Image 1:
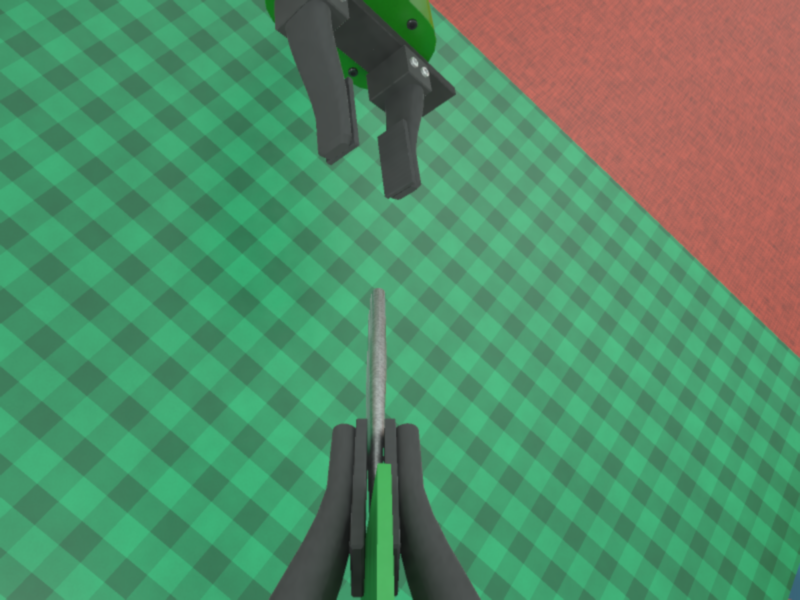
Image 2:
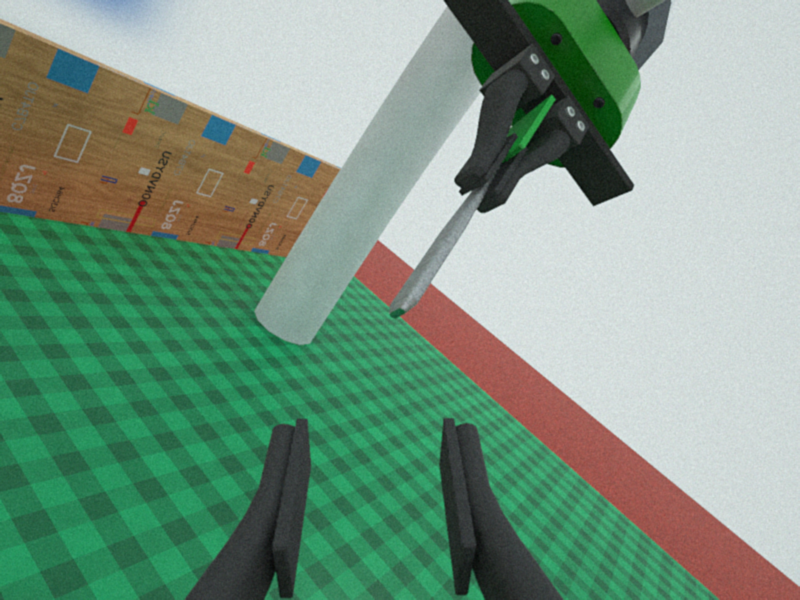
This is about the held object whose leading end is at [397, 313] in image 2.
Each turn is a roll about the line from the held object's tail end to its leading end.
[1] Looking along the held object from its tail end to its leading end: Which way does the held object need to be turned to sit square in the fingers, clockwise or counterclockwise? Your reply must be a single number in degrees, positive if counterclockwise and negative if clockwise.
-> +6.1
